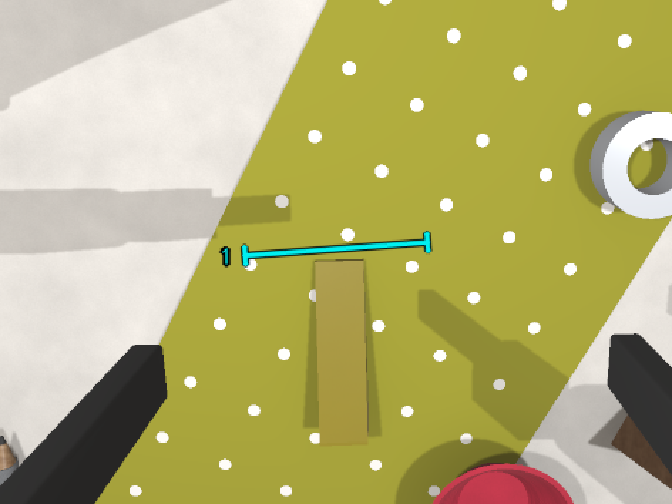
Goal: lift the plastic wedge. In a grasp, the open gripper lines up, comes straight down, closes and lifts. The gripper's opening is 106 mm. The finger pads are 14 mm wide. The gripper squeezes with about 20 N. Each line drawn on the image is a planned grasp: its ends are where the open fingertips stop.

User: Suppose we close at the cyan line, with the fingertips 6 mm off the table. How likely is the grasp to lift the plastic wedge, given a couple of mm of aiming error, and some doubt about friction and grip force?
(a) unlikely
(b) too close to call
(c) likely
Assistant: a
